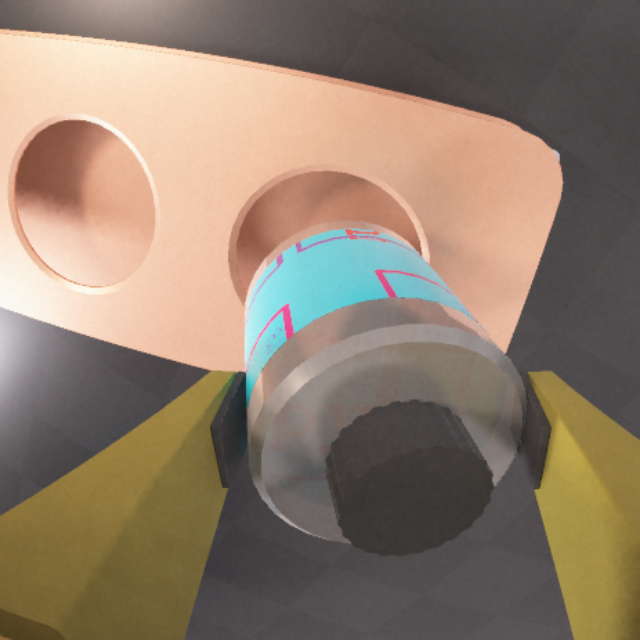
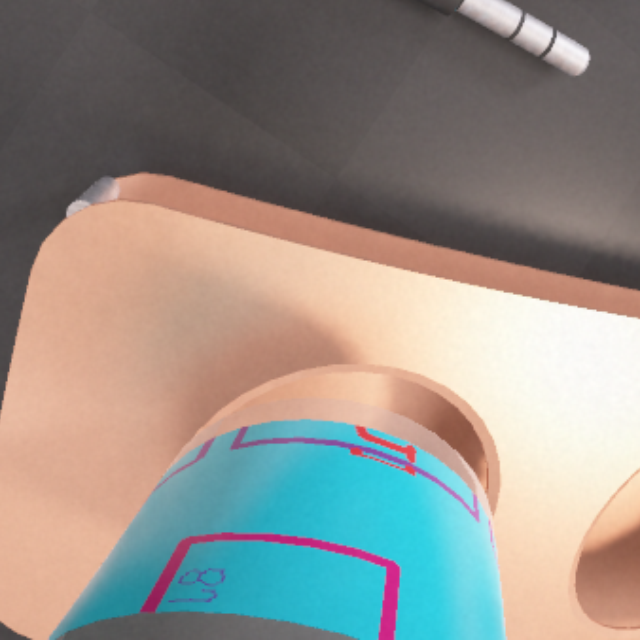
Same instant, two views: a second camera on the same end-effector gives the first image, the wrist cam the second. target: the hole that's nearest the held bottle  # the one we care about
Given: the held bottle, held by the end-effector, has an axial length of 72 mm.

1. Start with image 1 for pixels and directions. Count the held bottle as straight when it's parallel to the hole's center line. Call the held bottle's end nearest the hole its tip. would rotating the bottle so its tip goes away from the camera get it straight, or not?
no
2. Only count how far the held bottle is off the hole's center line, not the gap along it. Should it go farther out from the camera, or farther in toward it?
Farther in toward the camera, 5 mm.
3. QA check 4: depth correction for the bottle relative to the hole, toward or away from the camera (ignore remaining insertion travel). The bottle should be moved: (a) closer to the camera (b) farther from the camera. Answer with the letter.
a
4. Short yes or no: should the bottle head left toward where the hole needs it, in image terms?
Yes
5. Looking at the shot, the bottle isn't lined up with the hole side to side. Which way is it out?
Right
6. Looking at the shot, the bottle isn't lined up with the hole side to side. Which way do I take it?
Left
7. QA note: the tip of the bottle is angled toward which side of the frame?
Left
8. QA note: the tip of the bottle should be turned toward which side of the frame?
Right
